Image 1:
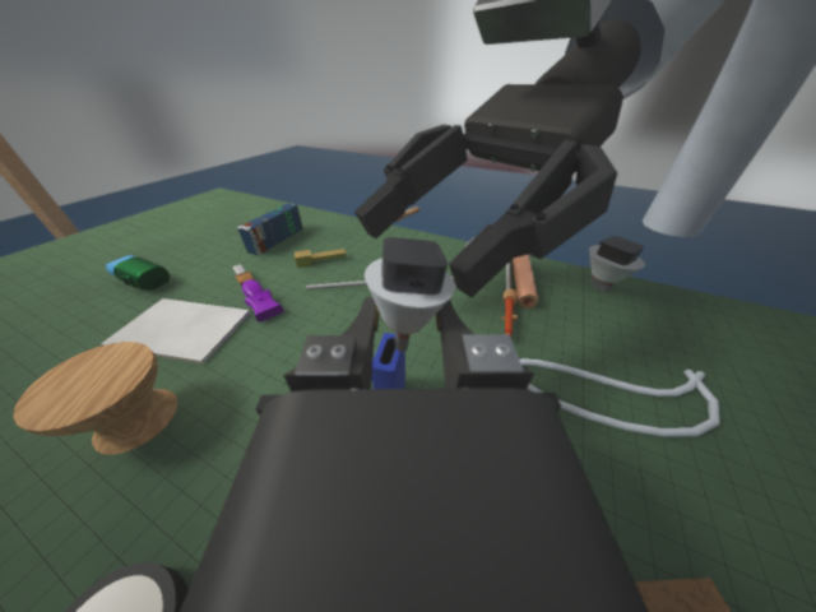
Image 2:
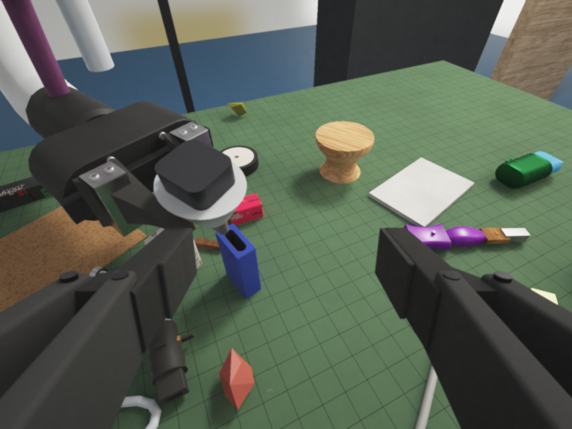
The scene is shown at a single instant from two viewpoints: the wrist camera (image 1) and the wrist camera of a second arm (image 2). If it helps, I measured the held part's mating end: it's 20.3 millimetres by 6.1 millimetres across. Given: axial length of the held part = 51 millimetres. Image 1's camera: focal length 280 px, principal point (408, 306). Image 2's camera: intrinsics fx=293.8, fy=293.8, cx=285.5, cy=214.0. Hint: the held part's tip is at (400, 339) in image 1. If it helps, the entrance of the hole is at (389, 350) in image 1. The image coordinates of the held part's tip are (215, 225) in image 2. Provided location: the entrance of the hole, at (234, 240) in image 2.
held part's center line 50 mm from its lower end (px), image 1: (413, 252)
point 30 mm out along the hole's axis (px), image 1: (387, 312)
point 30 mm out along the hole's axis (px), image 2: (227, 206)
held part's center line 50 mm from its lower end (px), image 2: (193, 165)
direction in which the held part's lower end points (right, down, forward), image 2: [0.00, 0.58, 0.81]
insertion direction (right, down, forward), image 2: [0.02, 0.71, 0.71]
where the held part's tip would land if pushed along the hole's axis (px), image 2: (219, 242)
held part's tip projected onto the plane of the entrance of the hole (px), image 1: (401, 359)
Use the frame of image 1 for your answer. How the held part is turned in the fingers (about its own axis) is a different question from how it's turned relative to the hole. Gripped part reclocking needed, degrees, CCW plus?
-4°
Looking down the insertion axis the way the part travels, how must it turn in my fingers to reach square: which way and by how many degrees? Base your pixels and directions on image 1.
Clockwise, 4 degrees
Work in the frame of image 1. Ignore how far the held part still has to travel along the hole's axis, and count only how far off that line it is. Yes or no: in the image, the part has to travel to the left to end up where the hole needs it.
Yes
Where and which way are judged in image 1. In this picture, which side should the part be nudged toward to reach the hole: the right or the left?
It should be nudged toward the left.
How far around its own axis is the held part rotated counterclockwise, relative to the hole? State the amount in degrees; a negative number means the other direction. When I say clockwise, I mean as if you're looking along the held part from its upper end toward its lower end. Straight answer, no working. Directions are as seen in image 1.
+17
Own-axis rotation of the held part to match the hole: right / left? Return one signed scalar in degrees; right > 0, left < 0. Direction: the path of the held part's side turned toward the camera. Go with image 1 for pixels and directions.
-17
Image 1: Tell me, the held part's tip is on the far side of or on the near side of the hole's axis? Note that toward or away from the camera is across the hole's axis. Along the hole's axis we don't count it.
near side
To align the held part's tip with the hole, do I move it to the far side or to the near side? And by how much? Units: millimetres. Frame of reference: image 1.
far side, 6.8 mm
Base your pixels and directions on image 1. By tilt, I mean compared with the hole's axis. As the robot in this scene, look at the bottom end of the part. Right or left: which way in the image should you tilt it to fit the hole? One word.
right
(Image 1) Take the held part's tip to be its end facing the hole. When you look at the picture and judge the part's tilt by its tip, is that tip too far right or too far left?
The tip is too far left.
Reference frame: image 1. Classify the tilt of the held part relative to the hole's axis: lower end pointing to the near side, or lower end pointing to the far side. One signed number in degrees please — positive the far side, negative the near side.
-6
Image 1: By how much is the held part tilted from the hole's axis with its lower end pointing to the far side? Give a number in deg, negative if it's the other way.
-6
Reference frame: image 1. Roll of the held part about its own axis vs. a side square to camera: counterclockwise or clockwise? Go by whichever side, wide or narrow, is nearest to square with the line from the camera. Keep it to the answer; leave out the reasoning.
counterclockwise
